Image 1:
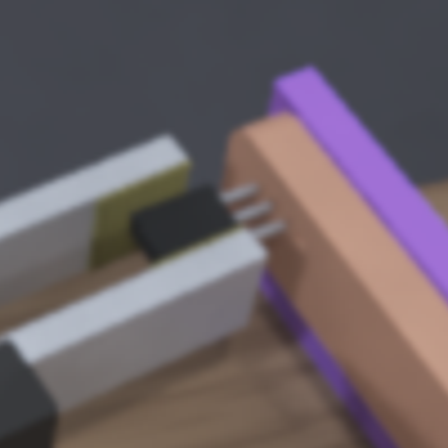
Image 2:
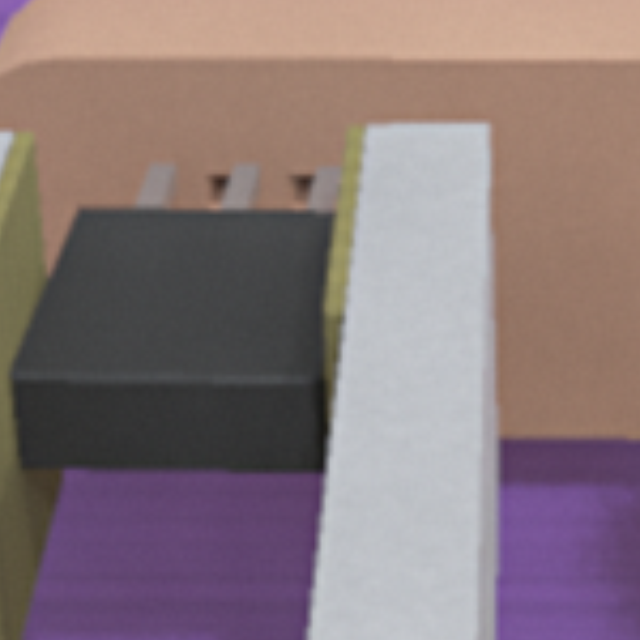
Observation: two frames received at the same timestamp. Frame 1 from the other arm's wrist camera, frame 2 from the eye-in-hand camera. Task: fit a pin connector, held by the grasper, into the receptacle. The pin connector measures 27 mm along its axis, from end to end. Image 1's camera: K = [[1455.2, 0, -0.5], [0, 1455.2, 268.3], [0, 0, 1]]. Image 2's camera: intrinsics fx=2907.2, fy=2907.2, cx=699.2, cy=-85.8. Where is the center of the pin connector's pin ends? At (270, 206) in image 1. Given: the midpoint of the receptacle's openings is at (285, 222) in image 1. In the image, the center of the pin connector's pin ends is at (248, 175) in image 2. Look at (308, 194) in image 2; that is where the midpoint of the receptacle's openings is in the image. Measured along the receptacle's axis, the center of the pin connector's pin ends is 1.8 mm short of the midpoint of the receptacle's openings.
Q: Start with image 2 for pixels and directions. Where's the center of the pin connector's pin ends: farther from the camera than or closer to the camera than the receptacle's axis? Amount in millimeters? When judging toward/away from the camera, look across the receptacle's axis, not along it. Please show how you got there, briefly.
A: Image 2: tip at (248, 175), receptacle at (308, 194)
Image 1: tip at (270, 206), receptacle at (285, 222)
Let g be the gap along the axis, d the offset away from image 2's camera, and s the offset to the right in image 2
s ≈ -3.9 mm
In image 2 it looks -0.3 mm out along the axis: 0.52 g + 0.86 d + 0.02 s = -0.3
In image 1 it looks 1.5 mm out along the axis: 0.9 g + 0.41 d - 0.11 s = 1.5
Solving: g = 1.8 mm, d = -1.3 mm
=> Closer, 1.3 mm
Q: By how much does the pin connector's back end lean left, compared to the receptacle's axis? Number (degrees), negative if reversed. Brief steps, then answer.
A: Tip at (248, 175)
20 mm back along its center line: (189, 355)
If it were straight, that would be at (195, 359)
The difference has a component of 6.2 px left
At about 18.5 px/mm, that's 6.2 / 18.5 = 0.3 mm
Its back end leans asin(0.3 / 20) = 1° that way, so its tip points right
=> 1
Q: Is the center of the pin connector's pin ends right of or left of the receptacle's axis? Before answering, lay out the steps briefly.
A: Tip at (248, 175), receptacle at (308, 194)
Gap along the axis ≈ 1.8 mm
Pushed straight in, it lands at (252, 160)
Its miss has a component of 63.1 px left
Scale that way ≈ 16.37 px/mm
Offset = 63.1 / 16.37 = 3.9 mm
=> Left
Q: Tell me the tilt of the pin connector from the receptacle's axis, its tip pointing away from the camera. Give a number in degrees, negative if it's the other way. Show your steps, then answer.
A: If it were straight, the pin connector would be seen about 31° from end-on
It's seen about 31° from end-on
Its back end leans 31 - 31 = 0°
=> 0
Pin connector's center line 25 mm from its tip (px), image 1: (157, 249)
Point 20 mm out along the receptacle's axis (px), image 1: (196, 259)
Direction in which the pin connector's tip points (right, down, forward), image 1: [0.91, -0.34, 0.25]
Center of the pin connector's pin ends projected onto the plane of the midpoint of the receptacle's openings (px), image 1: (278, 203)
